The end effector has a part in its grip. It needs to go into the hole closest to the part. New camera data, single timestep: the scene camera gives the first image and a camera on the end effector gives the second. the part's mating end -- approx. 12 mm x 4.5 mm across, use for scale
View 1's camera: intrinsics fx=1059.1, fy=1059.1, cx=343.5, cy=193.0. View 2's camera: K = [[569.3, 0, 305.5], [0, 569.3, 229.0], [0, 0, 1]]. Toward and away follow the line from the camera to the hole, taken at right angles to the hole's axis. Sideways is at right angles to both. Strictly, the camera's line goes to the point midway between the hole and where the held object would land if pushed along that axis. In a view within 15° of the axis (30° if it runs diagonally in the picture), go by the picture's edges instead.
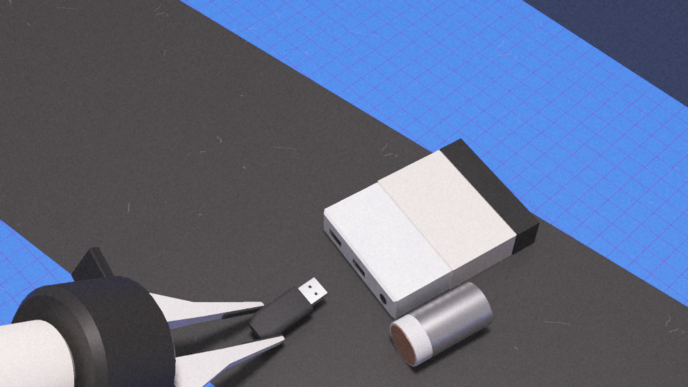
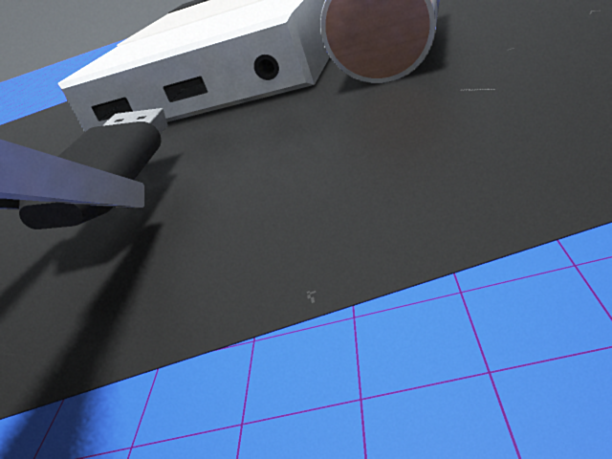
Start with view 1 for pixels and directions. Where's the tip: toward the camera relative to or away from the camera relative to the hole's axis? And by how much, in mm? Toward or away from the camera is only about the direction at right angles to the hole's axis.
Toward, 1.7 mm
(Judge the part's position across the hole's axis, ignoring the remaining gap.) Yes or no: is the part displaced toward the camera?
Yes
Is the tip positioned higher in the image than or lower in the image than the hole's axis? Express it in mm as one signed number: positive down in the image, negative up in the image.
-0.8
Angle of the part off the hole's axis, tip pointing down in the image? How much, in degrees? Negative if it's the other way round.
-6
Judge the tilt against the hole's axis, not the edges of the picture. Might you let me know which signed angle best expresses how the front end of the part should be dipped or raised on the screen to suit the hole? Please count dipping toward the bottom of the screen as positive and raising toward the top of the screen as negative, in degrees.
+6°
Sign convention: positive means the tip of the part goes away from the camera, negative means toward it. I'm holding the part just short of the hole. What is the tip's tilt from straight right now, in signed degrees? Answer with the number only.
4
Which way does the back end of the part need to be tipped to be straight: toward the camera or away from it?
The back end needs to be tipped away from the camera.
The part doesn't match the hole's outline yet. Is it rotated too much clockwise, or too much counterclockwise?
It's rotated too much clockwise.
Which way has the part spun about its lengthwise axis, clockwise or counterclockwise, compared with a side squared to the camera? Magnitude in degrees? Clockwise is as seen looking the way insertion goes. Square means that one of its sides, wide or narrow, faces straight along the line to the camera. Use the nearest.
Counterclockwise, 17°
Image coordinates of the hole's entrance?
(358, 267)
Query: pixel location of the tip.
(320, 286)
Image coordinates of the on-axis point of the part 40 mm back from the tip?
(263, 326)
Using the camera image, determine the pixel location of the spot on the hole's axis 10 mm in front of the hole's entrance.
(343, 275)
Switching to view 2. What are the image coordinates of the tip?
(141, 119)
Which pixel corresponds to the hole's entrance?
(185, 89)
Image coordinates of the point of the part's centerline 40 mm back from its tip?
(66, 199)
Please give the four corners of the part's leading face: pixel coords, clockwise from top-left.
(114, 113), (163, 107), (168, 125), (120, 131)
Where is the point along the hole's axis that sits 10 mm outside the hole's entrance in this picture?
(170, 102)
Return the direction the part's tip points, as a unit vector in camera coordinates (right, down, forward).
[0.08, -0.51, 0.85]
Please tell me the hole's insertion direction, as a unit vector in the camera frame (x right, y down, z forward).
[0.20, -0.55, 0.81]
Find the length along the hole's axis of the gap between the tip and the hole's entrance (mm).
25.5 mm
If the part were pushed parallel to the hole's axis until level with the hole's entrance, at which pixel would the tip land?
(182, 82)
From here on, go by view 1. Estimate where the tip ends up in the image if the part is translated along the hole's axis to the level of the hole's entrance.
(358, 266)
